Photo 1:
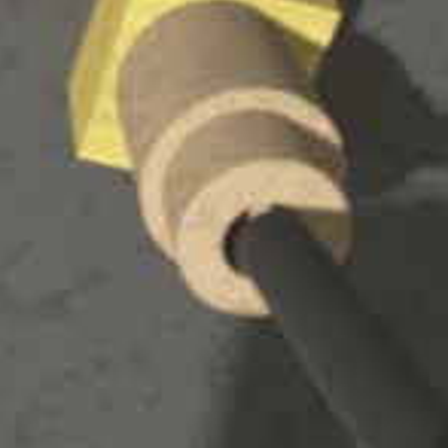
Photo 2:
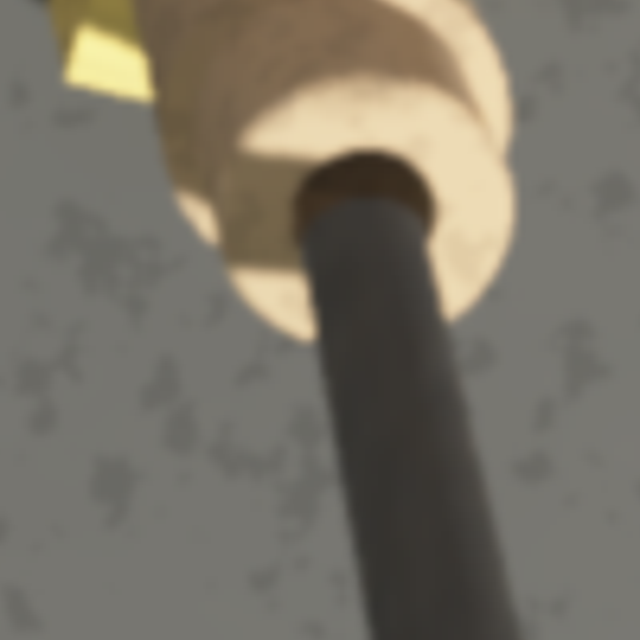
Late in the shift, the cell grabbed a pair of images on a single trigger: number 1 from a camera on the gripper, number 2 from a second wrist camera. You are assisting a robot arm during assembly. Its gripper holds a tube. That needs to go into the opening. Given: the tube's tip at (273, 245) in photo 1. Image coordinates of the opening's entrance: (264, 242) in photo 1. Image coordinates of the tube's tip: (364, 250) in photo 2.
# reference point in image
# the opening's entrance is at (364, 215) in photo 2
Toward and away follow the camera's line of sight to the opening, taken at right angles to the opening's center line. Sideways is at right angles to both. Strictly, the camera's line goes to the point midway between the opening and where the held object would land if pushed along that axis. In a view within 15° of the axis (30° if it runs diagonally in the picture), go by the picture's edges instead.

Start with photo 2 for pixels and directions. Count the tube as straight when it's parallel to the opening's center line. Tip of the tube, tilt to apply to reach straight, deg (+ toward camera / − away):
-10°

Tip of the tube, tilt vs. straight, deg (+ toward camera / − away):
10°

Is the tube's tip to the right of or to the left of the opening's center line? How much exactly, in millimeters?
Left, 1 mm

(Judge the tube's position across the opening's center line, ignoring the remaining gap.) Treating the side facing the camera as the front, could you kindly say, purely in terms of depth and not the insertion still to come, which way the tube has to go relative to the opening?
Toward the front

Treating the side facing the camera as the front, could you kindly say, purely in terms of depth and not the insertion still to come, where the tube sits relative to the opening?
Behind it

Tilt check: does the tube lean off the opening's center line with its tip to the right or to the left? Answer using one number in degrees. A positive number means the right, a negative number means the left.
4

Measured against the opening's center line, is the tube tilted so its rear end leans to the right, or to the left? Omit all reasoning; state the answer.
Left
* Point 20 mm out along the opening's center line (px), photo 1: (306, 352)
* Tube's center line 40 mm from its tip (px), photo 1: (393, 407)
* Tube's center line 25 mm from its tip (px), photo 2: (432, 578)
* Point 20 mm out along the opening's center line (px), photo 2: (423, 395)
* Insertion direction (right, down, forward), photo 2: [-0.01, -0.24, 0.97]
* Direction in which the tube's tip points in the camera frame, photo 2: [0.00, -0.42, 0.91]
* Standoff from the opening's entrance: 2 mm
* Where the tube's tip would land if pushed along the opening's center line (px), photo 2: (358, 230)
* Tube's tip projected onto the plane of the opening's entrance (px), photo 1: (268, 233)
